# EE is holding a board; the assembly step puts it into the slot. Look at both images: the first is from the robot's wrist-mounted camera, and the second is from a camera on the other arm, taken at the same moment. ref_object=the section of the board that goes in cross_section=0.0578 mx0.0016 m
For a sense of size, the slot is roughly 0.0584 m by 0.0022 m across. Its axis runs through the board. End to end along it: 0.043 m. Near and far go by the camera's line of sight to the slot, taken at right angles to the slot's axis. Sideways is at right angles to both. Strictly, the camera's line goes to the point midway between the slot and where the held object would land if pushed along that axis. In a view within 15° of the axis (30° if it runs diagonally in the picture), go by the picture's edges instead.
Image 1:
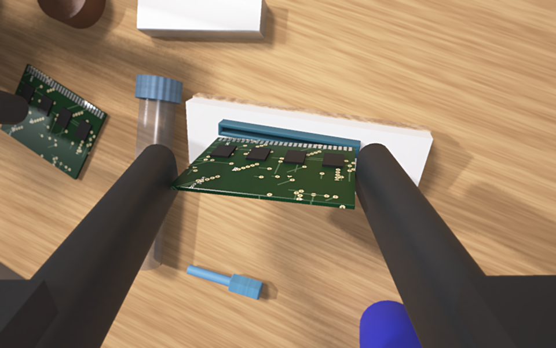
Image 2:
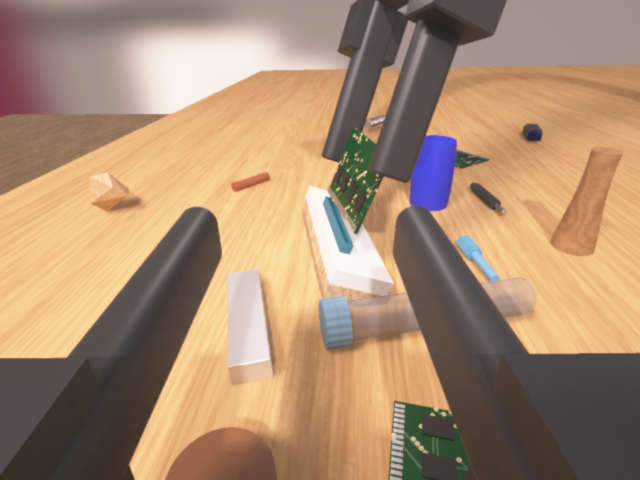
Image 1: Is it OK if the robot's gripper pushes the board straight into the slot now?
Not yet. Turn the board 5° clockwise, as seen from its rear end. Then push it straight in.
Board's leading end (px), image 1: (284, 143)
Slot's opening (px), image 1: (285, 140)
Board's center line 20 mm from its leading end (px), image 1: (273, 164)
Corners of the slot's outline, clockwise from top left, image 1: (222, 127), (354, 149), (353, 154), (222, 132)
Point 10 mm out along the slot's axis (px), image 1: (280, 149)
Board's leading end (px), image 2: (340, 211)
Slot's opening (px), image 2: (338, 217)
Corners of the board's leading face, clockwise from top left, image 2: (327, 192), (329, 193), (356, 234), (353, 233)
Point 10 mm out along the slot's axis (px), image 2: (344, 202)
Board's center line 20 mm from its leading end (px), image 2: (353, 179)
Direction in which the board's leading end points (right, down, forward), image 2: [-0.35, 0.85, 0.39]
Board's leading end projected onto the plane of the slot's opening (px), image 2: (337, 217)
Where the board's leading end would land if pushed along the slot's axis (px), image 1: (286, 140)
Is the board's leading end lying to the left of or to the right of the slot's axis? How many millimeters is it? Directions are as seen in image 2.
0 mm
